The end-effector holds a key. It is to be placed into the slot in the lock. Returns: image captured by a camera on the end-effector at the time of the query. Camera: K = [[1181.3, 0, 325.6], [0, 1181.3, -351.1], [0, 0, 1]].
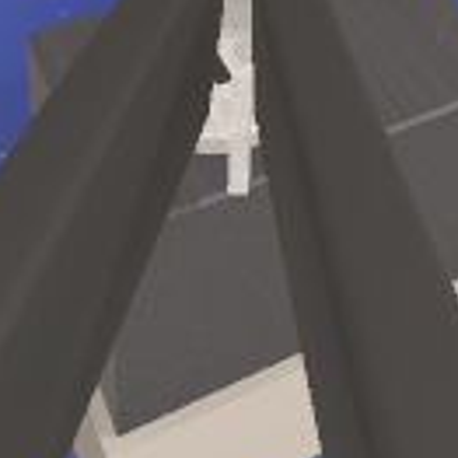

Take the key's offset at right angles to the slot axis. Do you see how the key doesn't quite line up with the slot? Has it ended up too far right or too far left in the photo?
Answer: It's ended up too far right.
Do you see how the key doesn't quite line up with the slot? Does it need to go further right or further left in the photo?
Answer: It needs to go further left.
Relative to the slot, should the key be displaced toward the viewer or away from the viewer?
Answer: Away from the viewer
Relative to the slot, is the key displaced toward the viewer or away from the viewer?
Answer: Toward the viewer
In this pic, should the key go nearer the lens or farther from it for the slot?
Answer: Farther
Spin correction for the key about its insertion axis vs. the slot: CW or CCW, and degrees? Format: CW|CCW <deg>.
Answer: CCW 28
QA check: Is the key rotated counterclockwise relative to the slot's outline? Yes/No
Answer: No
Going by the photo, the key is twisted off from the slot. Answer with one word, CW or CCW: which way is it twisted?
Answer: CW
